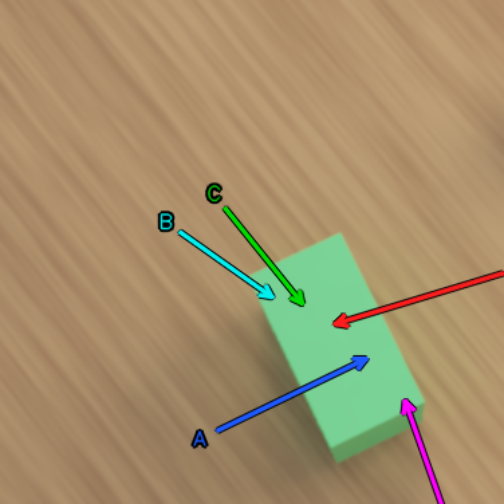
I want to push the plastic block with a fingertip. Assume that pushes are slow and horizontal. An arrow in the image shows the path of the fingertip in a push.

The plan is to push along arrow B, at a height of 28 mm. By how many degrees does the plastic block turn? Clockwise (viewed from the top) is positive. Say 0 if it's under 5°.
0
